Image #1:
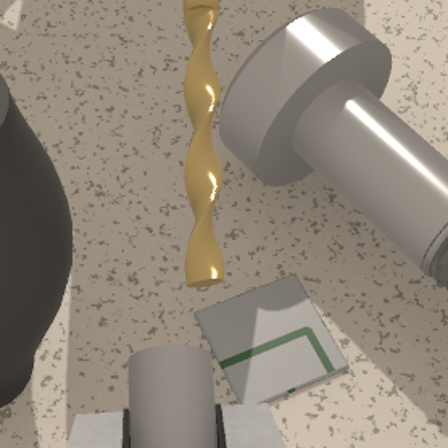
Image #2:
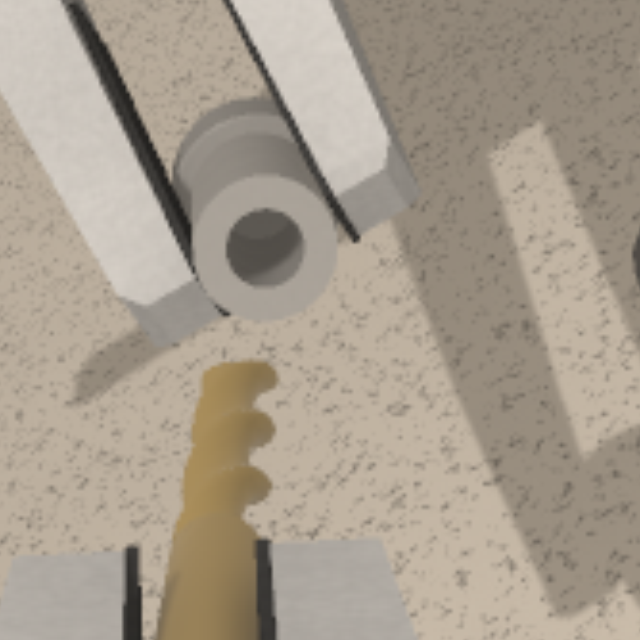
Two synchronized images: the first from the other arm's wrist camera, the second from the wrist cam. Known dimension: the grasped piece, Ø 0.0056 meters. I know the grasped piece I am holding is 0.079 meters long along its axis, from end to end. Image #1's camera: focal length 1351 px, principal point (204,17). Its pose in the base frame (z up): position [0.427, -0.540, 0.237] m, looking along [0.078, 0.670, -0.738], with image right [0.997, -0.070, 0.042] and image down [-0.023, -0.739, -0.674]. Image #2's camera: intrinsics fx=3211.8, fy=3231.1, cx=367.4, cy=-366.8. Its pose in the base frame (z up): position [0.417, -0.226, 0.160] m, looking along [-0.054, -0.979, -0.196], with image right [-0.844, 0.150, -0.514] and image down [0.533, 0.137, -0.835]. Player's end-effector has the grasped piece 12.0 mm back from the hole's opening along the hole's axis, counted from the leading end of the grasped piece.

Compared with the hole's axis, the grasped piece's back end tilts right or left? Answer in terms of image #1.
Right
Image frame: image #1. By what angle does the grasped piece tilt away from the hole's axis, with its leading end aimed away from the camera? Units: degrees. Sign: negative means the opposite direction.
1
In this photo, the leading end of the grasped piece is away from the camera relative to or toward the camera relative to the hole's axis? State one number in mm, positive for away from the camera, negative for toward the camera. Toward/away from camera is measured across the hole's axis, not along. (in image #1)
5.1
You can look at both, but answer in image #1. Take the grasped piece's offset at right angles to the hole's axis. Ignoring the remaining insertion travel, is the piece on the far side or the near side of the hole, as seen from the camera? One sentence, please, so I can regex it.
It is on the far side.
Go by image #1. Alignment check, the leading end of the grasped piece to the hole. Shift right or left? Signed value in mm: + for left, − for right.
5.2
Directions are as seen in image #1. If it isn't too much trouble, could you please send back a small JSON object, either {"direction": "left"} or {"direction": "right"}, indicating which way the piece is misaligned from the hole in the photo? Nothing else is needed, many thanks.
{"direction": "right"}
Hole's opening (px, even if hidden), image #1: (169,359)
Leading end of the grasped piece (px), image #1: (205,283)
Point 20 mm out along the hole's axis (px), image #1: (162,216)
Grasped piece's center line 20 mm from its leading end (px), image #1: (203,151)
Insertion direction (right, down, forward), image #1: [0.06, 0.84, -0.54]
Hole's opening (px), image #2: (265,248)
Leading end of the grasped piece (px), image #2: (239,379)
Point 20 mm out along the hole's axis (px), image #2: (274,303)
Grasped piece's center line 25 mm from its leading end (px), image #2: (228,473)
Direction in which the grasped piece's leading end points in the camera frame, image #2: [-0.01, 0.00, 1.00]
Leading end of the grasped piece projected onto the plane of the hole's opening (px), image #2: (236,342)
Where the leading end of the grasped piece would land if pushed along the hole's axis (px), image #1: (210,369)
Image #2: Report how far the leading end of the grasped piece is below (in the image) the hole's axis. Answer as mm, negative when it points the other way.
6.9
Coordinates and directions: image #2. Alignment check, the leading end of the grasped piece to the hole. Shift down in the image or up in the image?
Up
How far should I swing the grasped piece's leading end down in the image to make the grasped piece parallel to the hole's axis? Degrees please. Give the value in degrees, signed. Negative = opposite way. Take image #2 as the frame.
0
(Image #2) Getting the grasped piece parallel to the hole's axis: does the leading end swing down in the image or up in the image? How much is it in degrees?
0 deg
